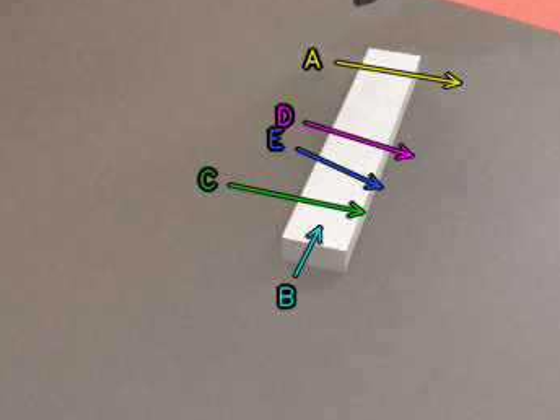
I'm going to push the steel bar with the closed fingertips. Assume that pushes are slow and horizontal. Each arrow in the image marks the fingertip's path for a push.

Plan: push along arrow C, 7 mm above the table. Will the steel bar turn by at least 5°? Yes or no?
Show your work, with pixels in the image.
The push goes from [229, 184] to [362, 212].
In the image, it goes mostly right.
The center of mass is at [358, 146].
The push's line passes below the center of mass.
Pushing right, below the center of mass, turns it counterclockwise.
Answer: Yes
